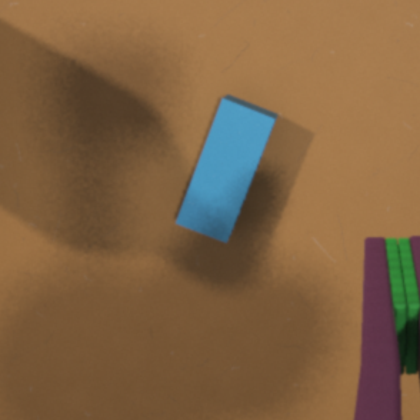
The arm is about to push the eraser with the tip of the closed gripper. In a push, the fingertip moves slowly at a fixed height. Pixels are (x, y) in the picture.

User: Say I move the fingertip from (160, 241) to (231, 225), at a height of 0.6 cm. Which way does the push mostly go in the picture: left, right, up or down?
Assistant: right

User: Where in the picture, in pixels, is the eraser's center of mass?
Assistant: (227, 168)

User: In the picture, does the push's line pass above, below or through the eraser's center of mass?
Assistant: Below it

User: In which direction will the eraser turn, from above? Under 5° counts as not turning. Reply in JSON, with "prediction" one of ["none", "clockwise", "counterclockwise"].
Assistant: {"prediction": "counterclockwise"}
